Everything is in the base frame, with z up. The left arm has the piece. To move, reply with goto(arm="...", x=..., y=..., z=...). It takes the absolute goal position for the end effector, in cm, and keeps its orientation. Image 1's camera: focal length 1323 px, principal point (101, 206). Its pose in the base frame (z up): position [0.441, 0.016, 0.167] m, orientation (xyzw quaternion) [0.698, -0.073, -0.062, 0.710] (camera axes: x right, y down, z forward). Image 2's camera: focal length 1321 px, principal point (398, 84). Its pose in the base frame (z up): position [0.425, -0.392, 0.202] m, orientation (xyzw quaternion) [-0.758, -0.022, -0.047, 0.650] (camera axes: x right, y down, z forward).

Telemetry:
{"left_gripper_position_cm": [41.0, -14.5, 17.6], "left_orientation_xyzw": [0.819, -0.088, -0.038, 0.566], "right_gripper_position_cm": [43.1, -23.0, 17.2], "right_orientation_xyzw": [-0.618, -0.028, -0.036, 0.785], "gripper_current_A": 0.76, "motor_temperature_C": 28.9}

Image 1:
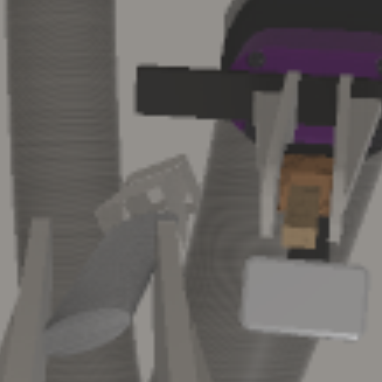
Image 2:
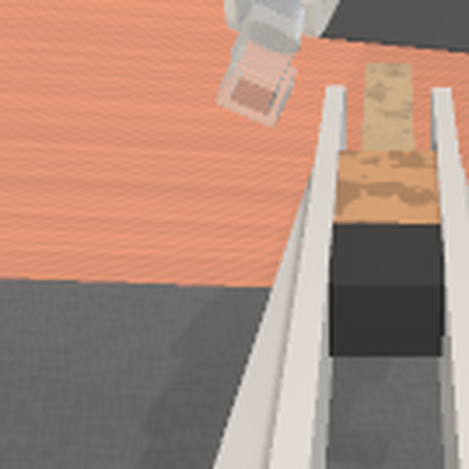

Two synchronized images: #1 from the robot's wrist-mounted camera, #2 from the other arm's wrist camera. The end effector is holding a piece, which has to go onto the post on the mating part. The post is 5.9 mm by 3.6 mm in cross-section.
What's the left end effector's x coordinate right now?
41.0 cm
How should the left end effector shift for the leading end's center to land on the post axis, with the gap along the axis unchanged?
goto(arm="left", x=42.9, y=-14.9, z=19.2)
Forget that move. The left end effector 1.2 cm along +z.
goto(arm="left", x=41.0, y=-14.5, z=18.8)
